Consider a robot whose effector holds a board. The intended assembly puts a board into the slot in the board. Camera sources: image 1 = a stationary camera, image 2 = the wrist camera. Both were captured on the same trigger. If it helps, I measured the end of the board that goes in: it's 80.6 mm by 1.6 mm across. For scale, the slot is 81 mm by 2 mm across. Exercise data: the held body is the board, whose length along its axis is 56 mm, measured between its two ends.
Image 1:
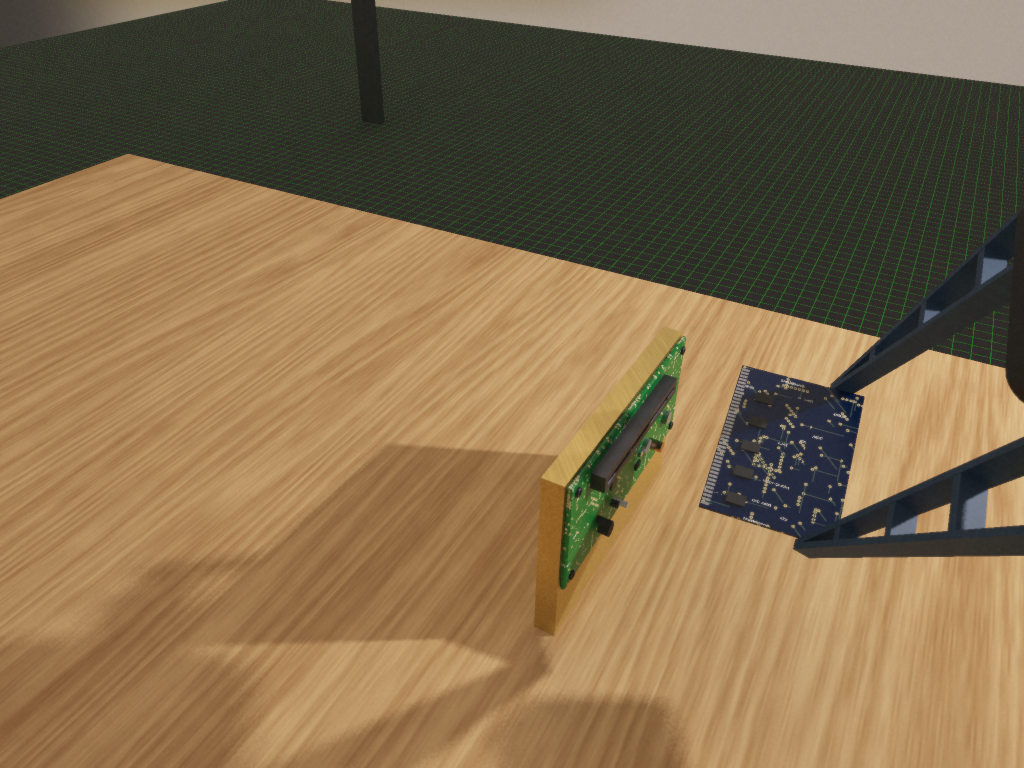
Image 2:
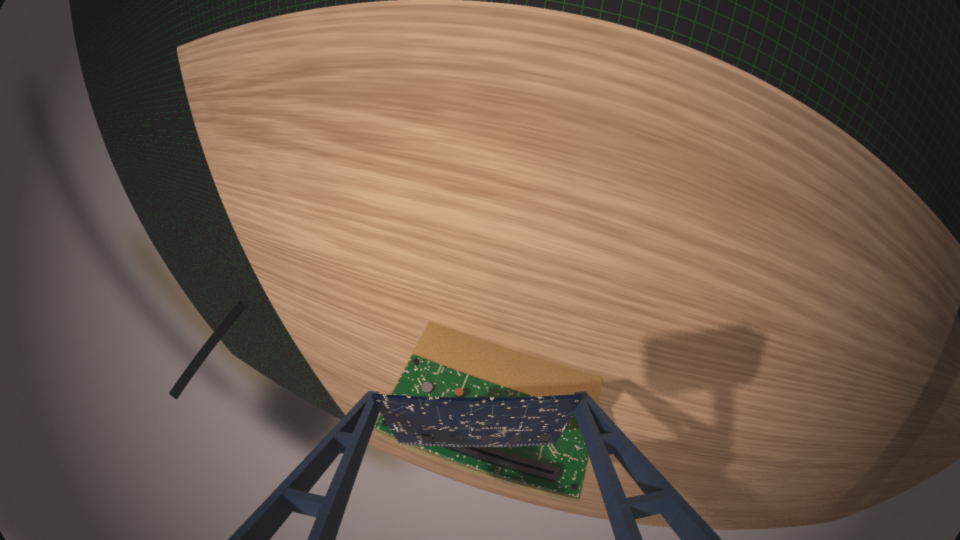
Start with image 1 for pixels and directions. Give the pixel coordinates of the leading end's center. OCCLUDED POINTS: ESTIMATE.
(721, 431)

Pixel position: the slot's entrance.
(643, 431)

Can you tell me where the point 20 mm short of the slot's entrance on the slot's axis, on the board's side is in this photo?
(684, 445)

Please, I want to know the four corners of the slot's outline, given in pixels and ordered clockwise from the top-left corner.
(673, 388), (672, 391), (609, 481), (610, 478)

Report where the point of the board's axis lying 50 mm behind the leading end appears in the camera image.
(835, 464)

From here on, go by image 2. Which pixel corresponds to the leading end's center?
(477, 445)

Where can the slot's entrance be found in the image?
(491, 454)

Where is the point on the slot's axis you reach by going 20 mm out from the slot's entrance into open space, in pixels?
(495, 446)

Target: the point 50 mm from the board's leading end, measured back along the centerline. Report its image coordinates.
(476, 406)

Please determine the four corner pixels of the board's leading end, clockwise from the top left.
(403, 441), (551, 441), (551, 444), (403, 444)

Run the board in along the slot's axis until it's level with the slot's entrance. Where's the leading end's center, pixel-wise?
(472, 458)

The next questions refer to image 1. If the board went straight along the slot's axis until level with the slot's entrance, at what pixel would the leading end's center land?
(653, 409)

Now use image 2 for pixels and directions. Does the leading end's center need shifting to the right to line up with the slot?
Yes

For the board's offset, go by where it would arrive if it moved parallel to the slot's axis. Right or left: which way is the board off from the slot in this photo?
It's off to the left.

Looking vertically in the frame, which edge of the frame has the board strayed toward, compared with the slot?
The bottom edge

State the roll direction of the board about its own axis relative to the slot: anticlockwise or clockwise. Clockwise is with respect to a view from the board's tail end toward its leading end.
Anticlockwise

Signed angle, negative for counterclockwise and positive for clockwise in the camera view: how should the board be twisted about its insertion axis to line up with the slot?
19°

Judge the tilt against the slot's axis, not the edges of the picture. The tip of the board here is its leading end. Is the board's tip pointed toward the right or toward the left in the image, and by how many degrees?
Toward the right, 6°

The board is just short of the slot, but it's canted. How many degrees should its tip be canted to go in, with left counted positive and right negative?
+6°

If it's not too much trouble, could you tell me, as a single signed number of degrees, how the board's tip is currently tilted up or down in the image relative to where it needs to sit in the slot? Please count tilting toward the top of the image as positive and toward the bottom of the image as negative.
-4°

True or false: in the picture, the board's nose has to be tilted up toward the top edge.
True

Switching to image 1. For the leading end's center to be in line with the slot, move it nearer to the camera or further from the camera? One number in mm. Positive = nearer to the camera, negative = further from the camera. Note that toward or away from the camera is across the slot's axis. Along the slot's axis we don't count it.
3.7

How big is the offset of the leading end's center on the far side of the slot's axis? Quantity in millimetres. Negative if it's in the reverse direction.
3.7

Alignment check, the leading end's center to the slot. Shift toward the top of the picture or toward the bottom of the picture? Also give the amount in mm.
Down, 11.1 mm

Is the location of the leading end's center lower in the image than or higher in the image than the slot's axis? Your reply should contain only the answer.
Higher
